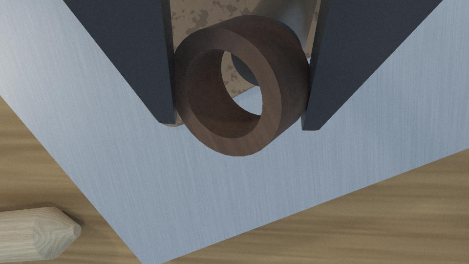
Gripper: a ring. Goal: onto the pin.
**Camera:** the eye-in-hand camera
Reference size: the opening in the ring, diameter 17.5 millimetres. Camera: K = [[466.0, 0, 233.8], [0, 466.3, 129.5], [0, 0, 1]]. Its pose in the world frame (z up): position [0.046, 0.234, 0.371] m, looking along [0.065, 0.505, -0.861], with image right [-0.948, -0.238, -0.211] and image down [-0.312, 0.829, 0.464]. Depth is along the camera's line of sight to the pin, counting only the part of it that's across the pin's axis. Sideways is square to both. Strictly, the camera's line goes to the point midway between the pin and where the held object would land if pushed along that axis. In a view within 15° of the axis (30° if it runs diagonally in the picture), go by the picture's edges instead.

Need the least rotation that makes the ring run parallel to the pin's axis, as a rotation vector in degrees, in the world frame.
[4, -20, 0]

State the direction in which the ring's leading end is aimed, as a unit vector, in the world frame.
[-0.35, -0.06, -0.93]

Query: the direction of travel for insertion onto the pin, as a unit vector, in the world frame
[0.00, 0.00, -1.00]

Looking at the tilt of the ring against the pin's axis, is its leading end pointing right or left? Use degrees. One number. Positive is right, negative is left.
20
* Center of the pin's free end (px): (266, 54)
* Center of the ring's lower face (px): (256, 75)
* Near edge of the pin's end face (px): (281, 21)
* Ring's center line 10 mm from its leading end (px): (229, 90)
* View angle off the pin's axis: 21°
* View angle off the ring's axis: 36°
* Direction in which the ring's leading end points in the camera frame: [0.54, -0.38, 0.75]
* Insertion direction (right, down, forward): [0.21, -0.46, 0.86]
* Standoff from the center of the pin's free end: 13.5 mm
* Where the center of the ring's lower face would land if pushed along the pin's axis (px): (266, 54)
